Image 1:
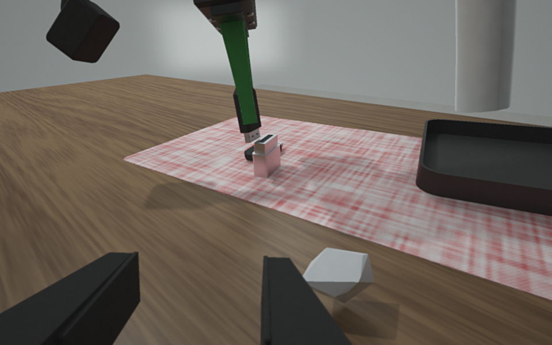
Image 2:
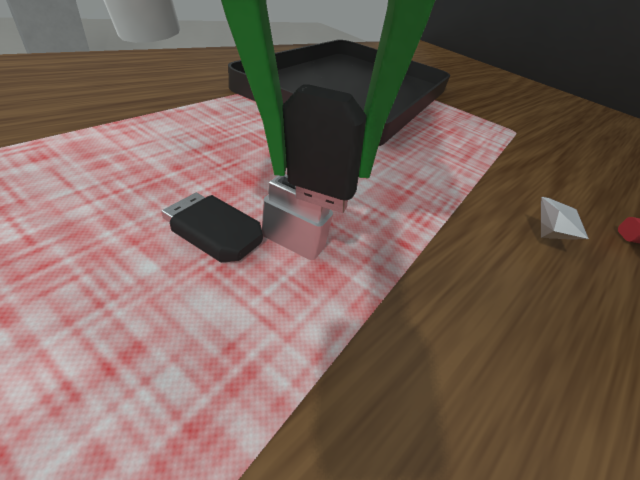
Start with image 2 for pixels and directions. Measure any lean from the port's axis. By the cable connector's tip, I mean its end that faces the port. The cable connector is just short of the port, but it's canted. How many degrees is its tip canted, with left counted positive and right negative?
-8°
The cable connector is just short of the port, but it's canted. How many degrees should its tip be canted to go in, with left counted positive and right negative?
+8°
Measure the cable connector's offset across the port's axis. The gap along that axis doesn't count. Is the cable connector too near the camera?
Yes
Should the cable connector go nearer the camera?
No
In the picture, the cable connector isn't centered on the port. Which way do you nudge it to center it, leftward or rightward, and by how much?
Leftward, 9.8 mm
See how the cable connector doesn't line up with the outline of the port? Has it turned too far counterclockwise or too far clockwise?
counterclockwise
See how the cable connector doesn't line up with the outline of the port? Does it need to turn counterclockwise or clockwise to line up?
clockwise
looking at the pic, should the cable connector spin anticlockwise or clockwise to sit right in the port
clockwise
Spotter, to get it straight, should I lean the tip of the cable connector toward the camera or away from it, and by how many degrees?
Toward the camera, 7°
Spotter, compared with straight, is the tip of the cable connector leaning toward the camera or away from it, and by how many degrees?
Away from the camera, 7°
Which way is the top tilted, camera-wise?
Toward the camera.
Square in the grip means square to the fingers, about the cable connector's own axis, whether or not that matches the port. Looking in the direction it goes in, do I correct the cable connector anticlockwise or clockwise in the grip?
anticlockwise
